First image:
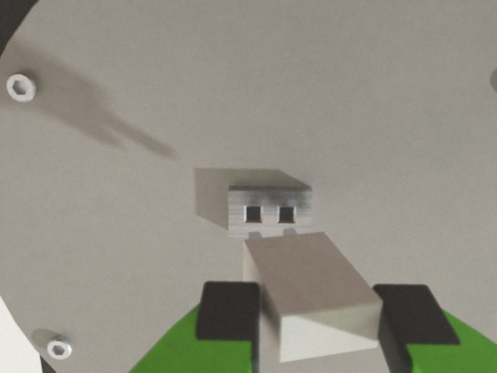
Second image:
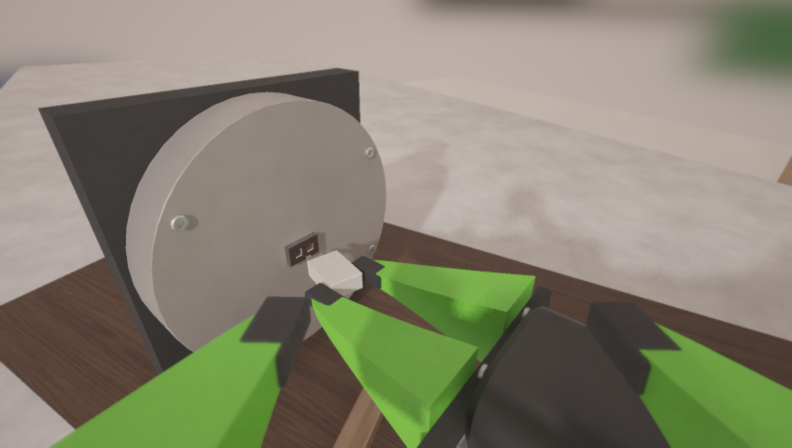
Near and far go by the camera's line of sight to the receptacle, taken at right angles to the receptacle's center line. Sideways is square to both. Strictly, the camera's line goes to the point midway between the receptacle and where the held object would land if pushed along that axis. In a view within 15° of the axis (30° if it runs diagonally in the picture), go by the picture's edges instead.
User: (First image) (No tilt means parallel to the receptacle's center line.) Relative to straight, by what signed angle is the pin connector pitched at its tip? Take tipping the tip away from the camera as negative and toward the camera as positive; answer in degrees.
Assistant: +3°

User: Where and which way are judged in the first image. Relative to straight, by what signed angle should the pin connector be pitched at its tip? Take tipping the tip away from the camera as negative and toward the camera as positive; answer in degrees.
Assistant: -3°

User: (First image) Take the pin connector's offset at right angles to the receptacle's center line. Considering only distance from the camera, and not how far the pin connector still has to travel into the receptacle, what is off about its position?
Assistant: It is too far from the camera

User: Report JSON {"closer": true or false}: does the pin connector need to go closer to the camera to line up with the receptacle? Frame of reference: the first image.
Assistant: {"closer": true}

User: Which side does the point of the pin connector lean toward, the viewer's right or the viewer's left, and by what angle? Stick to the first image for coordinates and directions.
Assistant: The viewer's left, 14°

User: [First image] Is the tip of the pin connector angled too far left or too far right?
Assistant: Too far left
